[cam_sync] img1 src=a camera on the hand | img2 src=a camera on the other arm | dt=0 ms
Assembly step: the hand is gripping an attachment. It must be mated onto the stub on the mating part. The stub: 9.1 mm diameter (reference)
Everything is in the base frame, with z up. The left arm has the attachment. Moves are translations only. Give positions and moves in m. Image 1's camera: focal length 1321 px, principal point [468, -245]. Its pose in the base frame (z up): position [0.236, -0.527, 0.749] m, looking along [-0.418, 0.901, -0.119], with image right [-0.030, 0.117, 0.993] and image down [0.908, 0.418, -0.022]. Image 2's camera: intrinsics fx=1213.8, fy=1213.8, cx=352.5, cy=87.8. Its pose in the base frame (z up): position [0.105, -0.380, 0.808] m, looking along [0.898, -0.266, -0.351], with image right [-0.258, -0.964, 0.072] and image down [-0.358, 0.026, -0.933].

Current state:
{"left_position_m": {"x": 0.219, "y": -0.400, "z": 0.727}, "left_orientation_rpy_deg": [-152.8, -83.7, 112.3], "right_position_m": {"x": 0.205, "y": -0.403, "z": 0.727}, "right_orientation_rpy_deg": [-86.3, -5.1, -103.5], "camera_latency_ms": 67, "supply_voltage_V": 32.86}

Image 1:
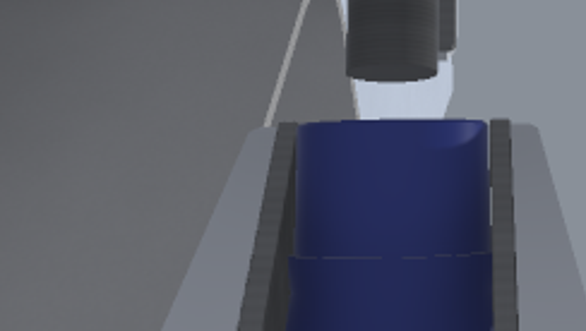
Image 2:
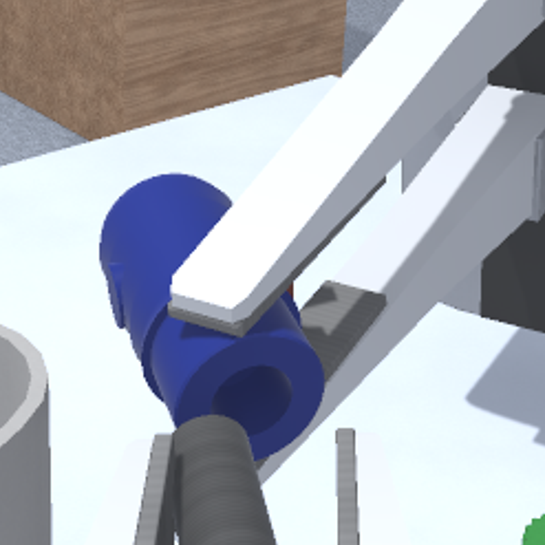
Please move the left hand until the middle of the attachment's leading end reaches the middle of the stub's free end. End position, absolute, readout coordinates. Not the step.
{"x": 0.213, "y": -0.394, "z": 0.726}

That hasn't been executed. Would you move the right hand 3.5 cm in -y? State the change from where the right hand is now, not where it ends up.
{"x": 0.000, "y": -0.035, "z": 0.000}
